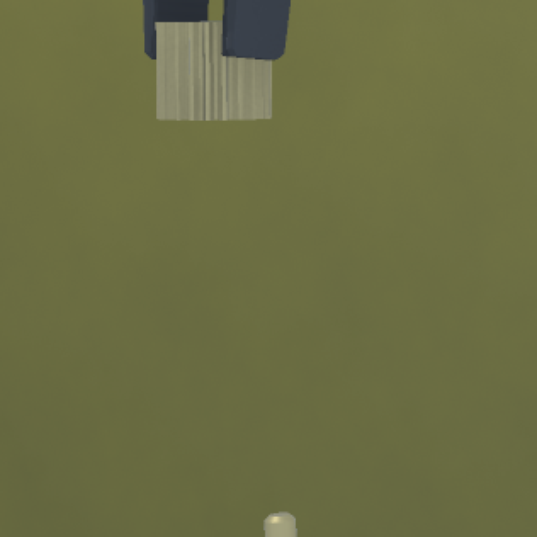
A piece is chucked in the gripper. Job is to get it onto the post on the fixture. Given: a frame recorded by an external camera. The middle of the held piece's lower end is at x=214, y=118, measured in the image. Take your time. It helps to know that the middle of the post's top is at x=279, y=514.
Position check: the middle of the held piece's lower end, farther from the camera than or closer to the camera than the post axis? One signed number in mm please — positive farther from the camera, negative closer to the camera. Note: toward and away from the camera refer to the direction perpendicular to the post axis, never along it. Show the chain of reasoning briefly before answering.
Bottom at x=214, y=118, post at x=279, y=514
Gap along the axis ≈ 77.6 mm
Pushed straight on, it lands at x=245, y=510
Its miss has a component of 7.7 px farther from the camera
Scale that way ≈ 0.94 px/mm
Offset = 7.7 / 0.94 = 8.2 mm
Answer: 8.2

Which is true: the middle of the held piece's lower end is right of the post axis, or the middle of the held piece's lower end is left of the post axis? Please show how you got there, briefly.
Bottom at x=214, y=118, post at x=279, y=514
Gap along the axis ≈ 77.6 mm
Pushed straight on, it lands at x=245, y=510
Its miss has a component of 33.2 px left
Scale that way ≈ 5.15 px/mm
Offset = 33.2 / 5.15 = 6.4 mm
Answer: Left
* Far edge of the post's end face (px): x=279, y=512
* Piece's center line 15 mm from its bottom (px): x=213, y=41
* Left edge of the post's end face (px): x=268, y=515
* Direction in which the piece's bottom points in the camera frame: [0.00, 1.00, 0.04]
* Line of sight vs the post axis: 79°
